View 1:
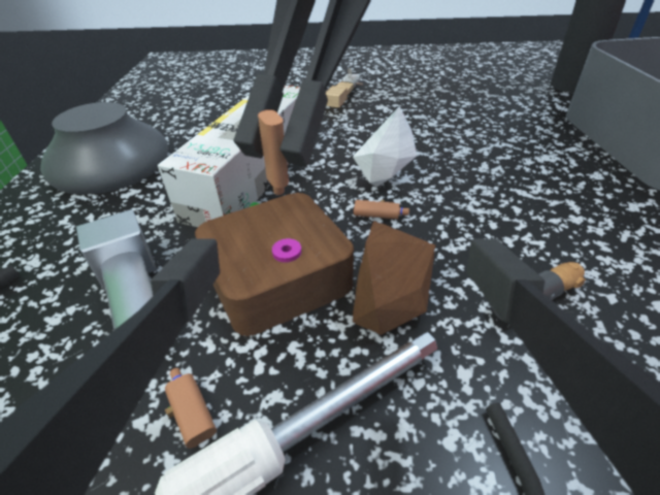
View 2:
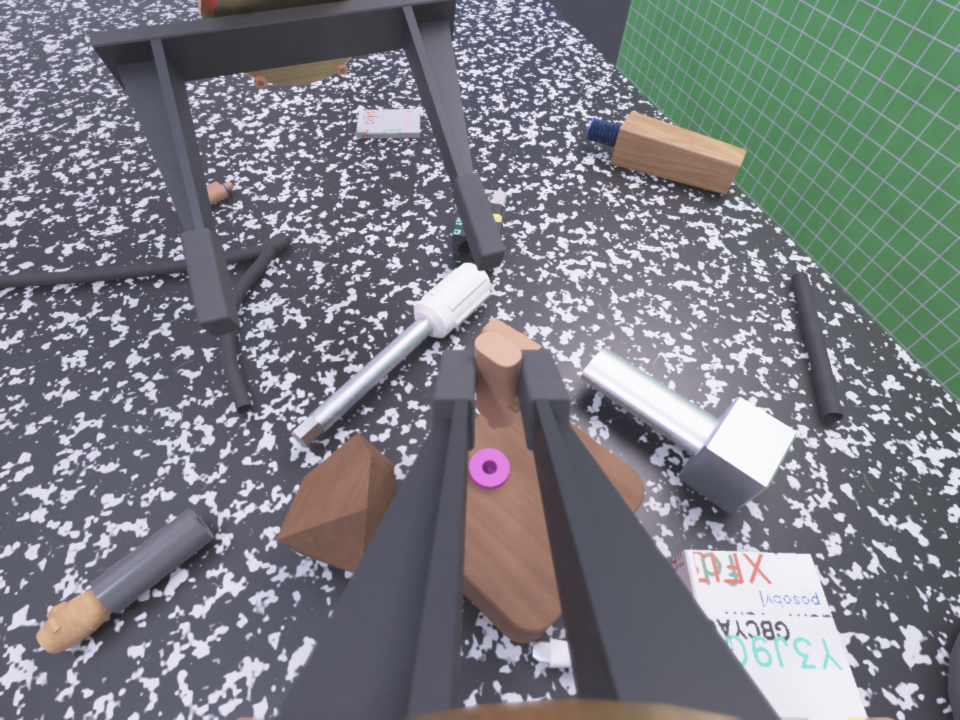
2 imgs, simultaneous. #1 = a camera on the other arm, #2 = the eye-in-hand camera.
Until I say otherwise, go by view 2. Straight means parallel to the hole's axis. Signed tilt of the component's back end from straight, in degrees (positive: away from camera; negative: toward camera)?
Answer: +2°

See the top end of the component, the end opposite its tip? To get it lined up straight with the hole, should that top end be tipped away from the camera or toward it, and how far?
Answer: Toward the camera, 2 degrees.

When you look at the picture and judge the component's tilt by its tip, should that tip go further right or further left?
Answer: The tip should go further left.

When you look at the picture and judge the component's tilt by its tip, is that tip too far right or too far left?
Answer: The tip is too far right.
